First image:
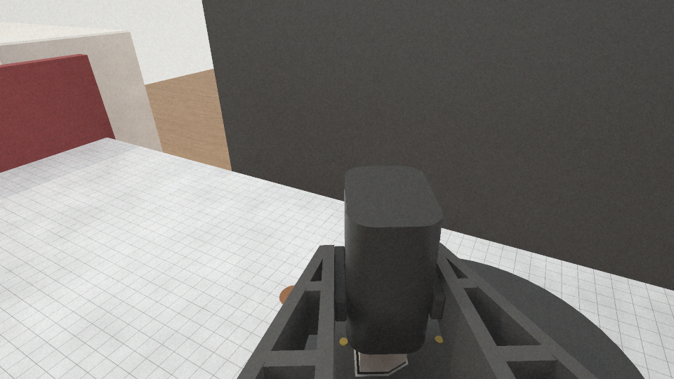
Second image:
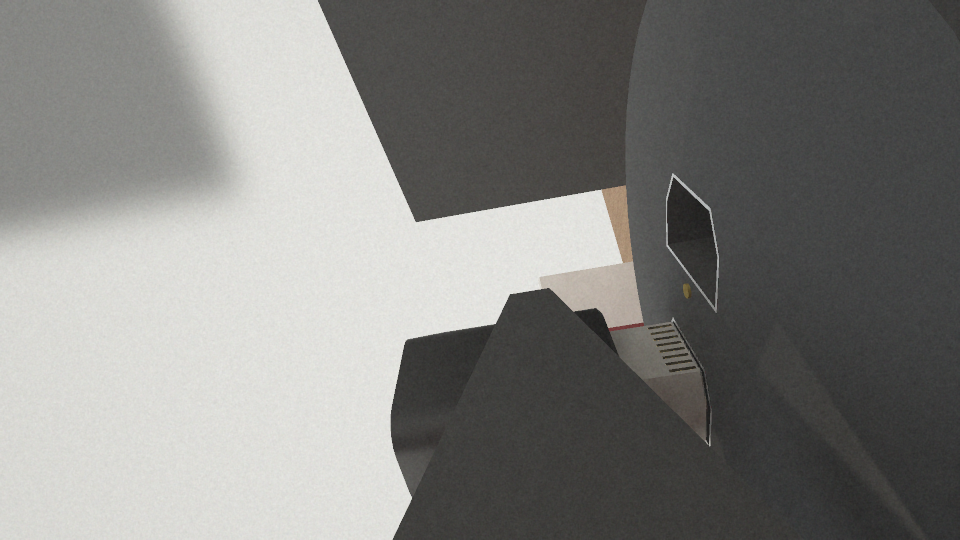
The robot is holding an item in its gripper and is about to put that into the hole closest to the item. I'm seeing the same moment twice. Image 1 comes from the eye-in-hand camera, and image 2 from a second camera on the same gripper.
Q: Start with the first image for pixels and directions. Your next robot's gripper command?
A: It's lined up and straight, so slide it straight in.
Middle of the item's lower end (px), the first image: (379, 341)
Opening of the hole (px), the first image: (378, 341)
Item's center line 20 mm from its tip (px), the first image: (383, 278)
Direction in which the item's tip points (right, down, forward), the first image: [0.01, 0.87, 0.49]
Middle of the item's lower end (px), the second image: (686, 373)
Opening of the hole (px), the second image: (687, 374)
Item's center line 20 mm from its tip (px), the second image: (550, 393)
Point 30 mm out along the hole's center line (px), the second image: (485, 404)
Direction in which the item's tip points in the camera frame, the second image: [0.98, -0.16, -0.07]
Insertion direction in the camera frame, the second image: [0.98, -0.17, -0.07]
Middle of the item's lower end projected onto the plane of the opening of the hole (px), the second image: (687, 372)
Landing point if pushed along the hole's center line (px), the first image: (379, 341)
